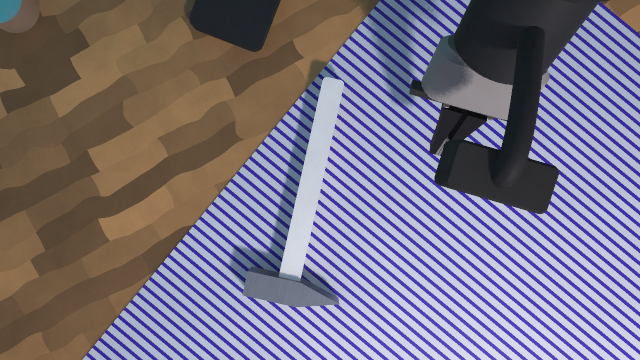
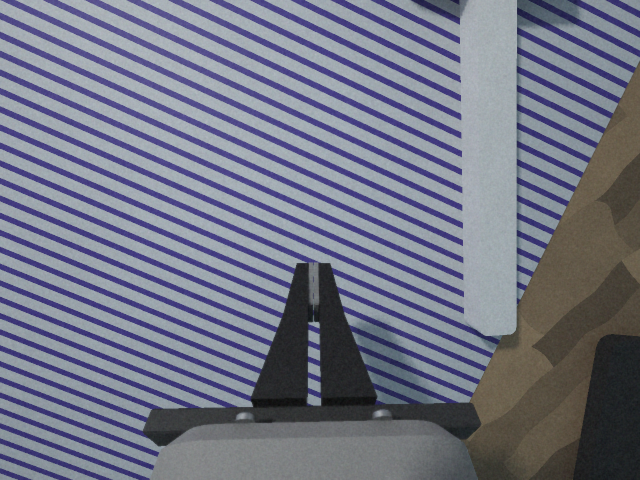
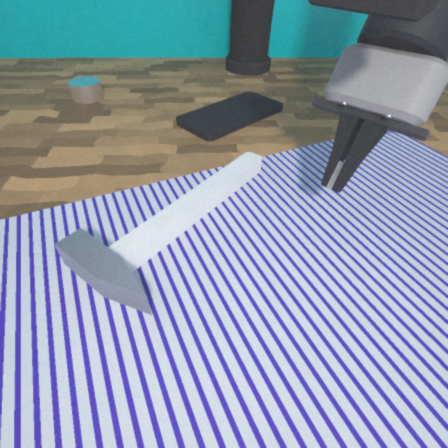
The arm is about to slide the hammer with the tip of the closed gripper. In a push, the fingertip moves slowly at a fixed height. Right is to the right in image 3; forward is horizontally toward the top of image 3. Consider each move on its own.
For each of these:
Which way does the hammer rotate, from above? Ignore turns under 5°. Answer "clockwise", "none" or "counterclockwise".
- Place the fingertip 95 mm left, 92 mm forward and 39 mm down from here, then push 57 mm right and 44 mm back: clockwise
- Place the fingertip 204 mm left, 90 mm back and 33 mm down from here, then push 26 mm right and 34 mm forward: none
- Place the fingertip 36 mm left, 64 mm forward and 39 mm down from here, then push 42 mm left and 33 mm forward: counterclockwise
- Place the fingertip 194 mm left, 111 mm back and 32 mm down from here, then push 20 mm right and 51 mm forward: none
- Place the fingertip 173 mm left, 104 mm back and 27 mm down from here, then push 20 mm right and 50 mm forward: counterclockwise
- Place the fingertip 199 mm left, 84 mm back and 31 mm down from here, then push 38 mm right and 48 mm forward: none
